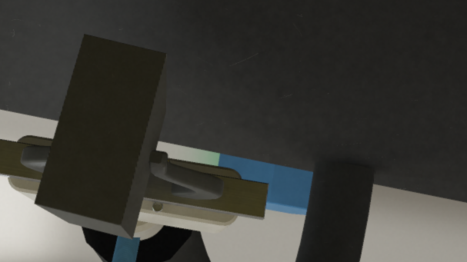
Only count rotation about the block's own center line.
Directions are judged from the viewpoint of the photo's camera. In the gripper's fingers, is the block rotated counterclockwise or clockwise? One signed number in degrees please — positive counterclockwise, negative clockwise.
-5
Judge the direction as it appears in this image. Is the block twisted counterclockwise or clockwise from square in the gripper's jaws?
clockwise
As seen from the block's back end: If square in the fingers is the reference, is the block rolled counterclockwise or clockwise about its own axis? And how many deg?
counterclockwise, 5°
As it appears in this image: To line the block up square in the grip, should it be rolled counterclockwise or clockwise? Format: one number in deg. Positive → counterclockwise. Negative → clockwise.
5
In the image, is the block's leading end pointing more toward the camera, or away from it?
toward
